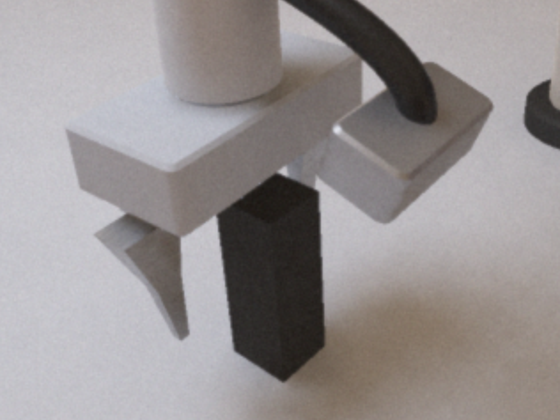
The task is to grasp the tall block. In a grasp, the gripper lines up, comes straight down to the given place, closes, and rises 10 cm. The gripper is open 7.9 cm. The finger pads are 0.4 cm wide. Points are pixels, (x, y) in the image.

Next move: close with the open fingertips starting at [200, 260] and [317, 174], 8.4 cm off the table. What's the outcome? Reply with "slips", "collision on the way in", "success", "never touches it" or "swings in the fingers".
success
